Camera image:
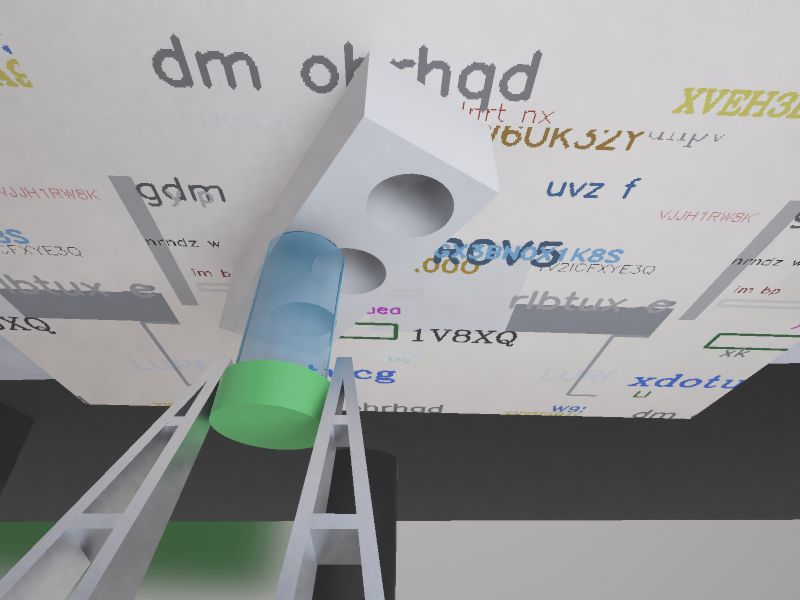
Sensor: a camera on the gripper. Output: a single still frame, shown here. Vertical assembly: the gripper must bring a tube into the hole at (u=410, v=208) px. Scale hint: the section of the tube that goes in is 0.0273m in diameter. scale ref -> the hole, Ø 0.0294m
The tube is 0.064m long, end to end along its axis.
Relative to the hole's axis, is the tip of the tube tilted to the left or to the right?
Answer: right

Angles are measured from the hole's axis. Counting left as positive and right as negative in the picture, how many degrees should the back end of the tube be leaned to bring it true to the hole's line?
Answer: -2°

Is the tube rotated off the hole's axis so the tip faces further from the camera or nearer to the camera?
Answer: further

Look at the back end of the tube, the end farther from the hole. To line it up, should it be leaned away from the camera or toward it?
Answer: Away
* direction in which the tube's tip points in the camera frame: [0.04, -0.80, 0.60]
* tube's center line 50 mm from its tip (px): (279, 382)
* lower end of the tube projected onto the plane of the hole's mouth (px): (308, 242)
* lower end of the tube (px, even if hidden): (306, 256)
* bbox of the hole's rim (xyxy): [366, 173, 454, 237]

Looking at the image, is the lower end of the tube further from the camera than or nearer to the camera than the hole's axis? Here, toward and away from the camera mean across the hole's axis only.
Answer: further
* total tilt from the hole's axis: 3 degrees
